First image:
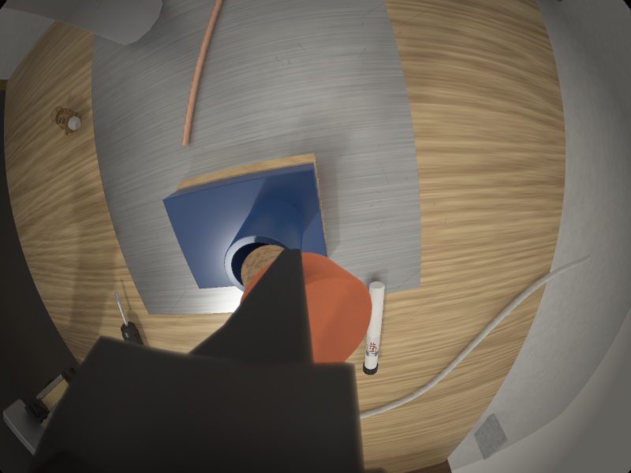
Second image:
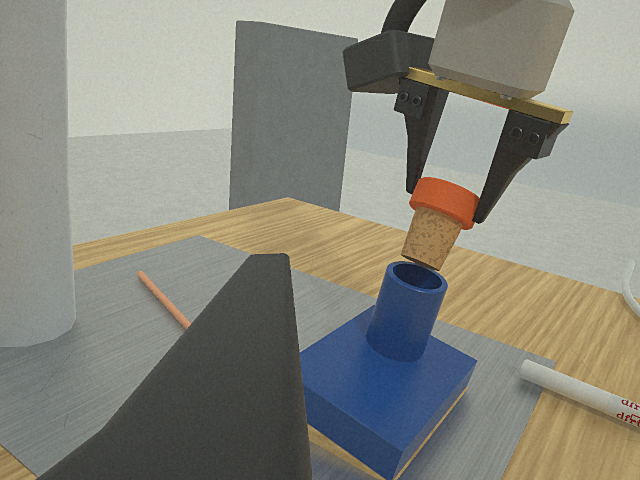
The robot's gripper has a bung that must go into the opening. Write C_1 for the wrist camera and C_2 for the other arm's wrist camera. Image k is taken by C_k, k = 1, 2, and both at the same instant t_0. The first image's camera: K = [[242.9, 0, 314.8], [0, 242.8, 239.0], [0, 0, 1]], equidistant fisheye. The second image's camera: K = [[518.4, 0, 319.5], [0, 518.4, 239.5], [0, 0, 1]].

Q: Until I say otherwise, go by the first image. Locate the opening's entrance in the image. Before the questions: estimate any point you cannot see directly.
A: [261, 269]
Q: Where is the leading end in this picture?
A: [268, 271]
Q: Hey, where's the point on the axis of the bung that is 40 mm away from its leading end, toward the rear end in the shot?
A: [315, 331]
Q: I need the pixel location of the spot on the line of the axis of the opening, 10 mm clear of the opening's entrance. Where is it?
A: [256, 284]
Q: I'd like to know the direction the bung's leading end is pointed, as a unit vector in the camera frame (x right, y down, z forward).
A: [-0.47, -0.29, 0.84]
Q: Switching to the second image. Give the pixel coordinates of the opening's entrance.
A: [417, 276]
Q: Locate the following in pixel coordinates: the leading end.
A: [419, 262]
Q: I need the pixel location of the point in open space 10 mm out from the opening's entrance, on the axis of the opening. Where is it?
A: [422, 259]
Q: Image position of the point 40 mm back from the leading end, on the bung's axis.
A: [449, 194]
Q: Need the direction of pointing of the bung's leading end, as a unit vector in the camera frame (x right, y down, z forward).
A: [-0.40, 0.91, -0.06]
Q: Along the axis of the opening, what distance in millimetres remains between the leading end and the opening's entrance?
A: 5 mm
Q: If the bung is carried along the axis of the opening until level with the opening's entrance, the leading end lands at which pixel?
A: [416, 271]
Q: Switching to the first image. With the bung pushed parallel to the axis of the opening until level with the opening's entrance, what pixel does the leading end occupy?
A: [270, 263]
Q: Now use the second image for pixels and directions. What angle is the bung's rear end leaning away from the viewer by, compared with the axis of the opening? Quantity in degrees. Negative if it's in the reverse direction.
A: 28
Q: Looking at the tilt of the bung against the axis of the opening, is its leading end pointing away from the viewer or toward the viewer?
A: toward
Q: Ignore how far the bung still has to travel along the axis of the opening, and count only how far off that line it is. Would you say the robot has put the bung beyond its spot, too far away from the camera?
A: Yes
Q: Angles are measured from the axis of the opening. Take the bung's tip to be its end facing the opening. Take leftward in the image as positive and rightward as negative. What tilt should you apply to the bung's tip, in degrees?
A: -5°
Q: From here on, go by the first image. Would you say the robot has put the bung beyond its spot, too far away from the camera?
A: No
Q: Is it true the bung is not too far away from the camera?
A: Yes
